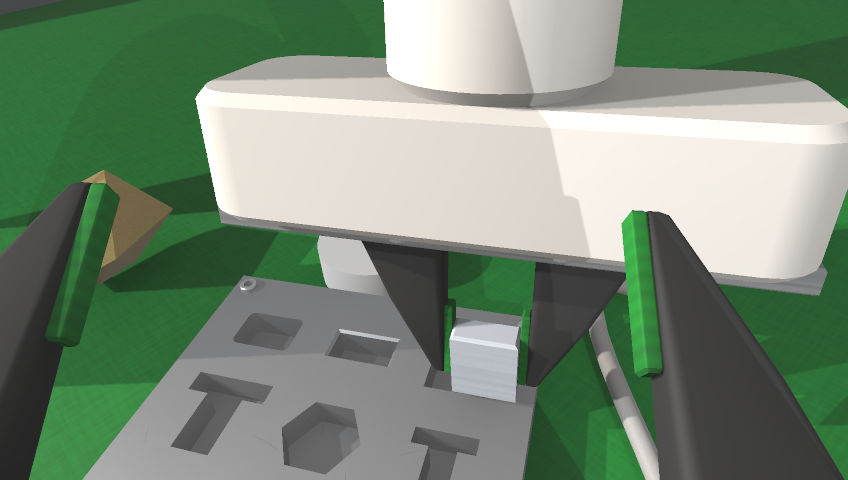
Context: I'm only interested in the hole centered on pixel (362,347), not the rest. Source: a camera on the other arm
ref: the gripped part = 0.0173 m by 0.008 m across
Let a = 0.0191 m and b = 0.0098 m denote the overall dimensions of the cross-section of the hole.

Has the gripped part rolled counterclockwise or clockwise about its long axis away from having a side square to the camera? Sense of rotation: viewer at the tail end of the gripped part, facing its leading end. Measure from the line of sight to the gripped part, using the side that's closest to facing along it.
clockwise
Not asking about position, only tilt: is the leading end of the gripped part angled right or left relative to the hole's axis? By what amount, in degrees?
0°
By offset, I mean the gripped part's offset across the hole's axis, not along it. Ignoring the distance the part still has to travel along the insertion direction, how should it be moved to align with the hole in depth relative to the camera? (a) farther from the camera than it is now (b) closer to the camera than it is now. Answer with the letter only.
a
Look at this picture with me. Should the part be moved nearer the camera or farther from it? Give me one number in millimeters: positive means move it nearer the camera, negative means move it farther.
-21 mm
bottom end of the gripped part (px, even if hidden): [486, 387]
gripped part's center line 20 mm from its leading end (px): [486, 336]
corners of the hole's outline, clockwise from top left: [339, 330], [397, 340], [387, 364], [327, 354]
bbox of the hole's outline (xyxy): [327, 330, 397, 364]
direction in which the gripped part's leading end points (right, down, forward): [0.06, 0.80, 0.60]
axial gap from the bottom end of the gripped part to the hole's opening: 2 mm
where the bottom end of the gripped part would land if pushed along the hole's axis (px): [486, 391]
